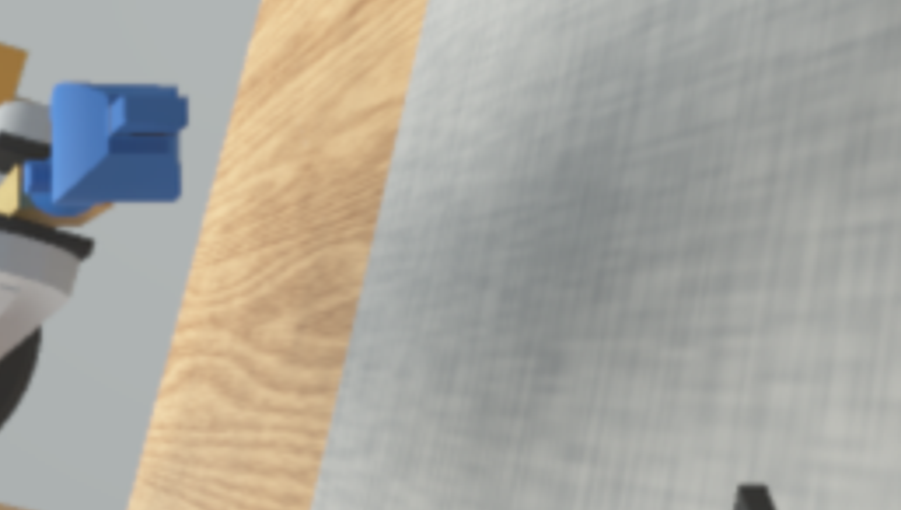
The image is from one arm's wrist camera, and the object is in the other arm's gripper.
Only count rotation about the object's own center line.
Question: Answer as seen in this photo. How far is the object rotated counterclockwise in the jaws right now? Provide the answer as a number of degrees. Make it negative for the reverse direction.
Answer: 16.5
